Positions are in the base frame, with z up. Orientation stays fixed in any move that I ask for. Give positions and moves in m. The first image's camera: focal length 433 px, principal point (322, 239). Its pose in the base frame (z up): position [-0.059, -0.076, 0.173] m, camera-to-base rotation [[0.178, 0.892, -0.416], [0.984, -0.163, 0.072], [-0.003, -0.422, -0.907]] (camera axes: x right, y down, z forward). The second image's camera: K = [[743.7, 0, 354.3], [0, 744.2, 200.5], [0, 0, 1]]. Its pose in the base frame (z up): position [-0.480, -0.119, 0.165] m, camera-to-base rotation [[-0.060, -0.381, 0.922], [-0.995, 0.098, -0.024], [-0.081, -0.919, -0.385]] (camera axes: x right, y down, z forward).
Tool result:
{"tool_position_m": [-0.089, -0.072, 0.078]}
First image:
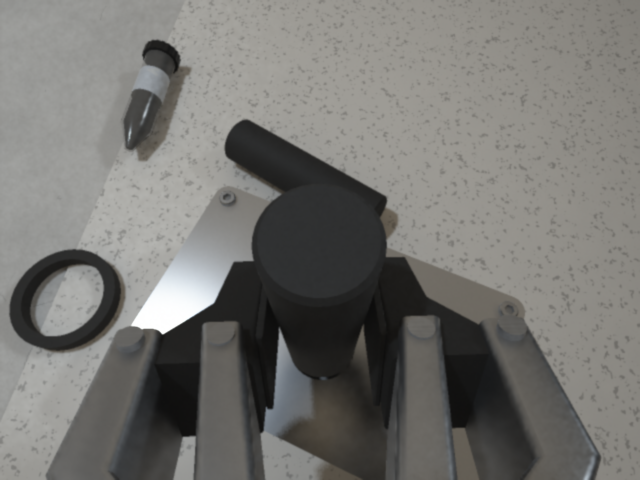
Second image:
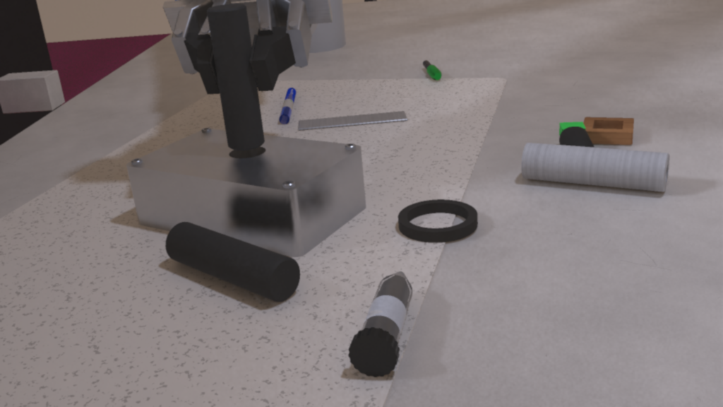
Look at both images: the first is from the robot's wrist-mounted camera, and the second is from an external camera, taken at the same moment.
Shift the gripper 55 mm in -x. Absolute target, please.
[-0.144, -0.072, 0.078]

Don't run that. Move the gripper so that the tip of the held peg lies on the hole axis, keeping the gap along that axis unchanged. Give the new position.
[-0.089, -0.072, 0.078]
